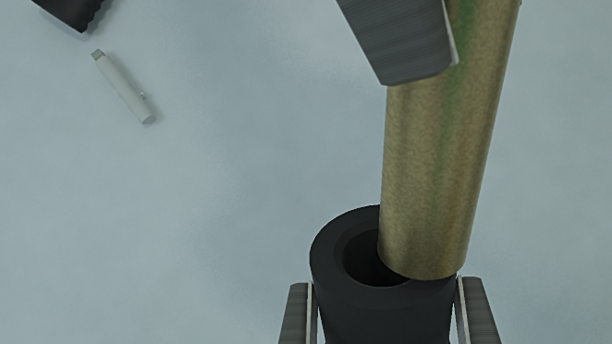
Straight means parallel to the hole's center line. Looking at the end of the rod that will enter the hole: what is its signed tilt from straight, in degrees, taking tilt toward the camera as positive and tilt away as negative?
6.0°

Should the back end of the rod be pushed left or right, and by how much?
Left, 4.7°

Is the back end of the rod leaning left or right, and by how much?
Right, 4.7°

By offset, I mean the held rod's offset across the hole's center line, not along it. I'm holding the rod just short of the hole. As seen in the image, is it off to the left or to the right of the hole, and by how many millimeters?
To the right, 9.9 mm

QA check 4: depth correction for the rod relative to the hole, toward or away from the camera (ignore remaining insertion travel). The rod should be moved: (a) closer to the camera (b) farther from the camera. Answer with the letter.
b

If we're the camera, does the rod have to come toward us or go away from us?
away from us

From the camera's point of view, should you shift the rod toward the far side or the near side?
The far side
